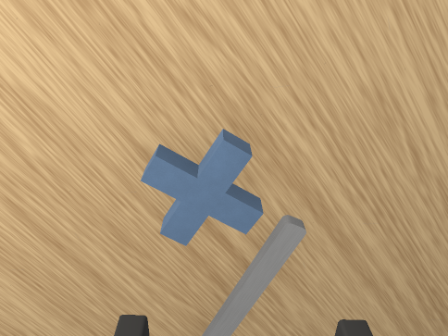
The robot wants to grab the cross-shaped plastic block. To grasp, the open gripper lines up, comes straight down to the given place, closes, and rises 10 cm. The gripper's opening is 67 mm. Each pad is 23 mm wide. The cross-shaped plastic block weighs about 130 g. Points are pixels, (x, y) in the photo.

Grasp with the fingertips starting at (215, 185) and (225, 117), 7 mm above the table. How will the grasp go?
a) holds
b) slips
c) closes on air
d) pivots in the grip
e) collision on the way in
e
